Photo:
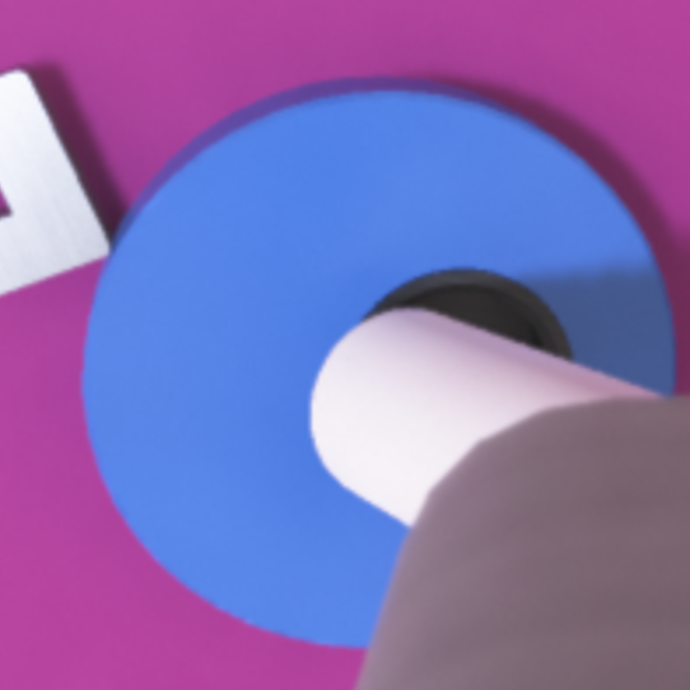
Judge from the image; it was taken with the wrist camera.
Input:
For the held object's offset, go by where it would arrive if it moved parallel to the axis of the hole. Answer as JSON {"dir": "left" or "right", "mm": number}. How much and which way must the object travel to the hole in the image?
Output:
{"dir": "right", "mm": 10.4}
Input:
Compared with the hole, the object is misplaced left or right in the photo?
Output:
Left
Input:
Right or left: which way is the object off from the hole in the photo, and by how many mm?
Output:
Left, 10.4 mm
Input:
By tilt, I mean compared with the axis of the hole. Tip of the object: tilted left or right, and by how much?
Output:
Left by 20°
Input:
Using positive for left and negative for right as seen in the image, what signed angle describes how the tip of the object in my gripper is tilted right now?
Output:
20°
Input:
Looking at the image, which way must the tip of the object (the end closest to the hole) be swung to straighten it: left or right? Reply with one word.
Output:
right
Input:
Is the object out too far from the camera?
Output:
No
